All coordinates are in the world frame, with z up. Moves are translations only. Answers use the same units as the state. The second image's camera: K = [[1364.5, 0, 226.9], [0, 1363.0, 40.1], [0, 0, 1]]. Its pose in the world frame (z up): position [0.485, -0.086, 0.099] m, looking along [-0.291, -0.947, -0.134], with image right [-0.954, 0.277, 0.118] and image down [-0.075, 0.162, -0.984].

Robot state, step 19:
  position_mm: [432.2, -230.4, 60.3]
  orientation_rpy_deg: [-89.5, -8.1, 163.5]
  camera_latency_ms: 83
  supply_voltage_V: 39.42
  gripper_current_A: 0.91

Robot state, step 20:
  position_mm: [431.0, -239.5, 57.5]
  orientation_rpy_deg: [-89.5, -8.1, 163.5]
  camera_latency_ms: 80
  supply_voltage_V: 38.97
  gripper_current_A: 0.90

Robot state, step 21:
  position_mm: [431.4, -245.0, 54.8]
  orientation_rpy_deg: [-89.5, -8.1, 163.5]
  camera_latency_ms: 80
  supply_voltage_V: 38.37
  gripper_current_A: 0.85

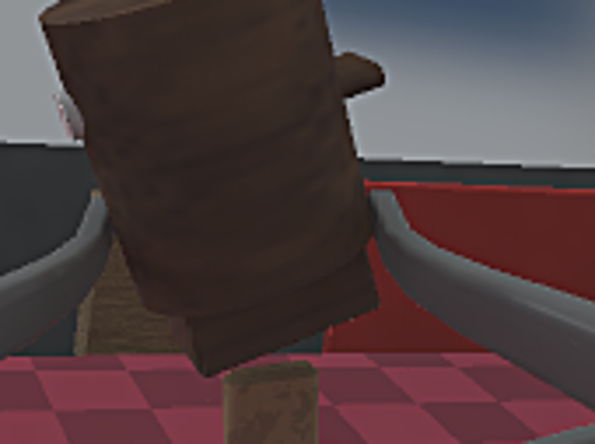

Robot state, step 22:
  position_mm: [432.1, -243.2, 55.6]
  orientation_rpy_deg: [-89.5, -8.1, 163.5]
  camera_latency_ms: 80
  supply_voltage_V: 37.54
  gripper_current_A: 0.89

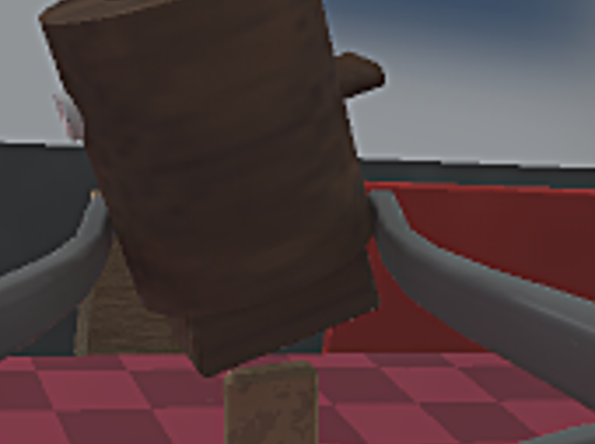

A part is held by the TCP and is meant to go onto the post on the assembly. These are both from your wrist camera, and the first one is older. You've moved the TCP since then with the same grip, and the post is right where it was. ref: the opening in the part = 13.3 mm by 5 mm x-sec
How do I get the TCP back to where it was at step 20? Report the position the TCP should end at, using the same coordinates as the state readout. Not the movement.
[431.0, -239.5, 57.5]
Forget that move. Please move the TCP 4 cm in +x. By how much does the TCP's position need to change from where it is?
[40.0, 0.0, 0.0]
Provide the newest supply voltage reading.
37.54 V
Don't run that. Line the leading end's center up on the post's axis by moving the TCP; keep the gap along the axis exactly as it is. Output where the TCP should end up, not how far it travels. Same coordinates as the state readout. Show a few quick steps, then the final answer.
Now at [432.1, -243.2, 55.6]
Move by [-0.5, -3.7, 0.1]
x: 432.1 - 0.5 = 431.6
y: -243.2 - 3.7 = -246.9
z: 55.6 + 0.1 = 55.7
Final answer: [431.6, -246.9, 55.7]
